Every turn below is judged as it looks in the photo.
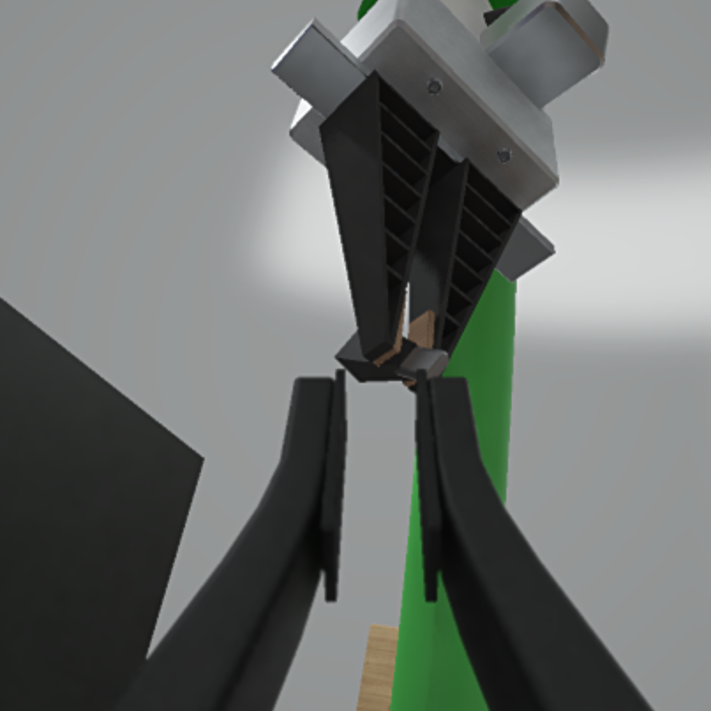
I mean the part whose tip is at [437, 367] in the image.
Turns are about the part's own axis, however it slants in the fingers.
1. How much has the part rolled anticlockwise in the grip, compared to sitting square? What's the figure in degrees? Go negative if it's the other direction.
-9
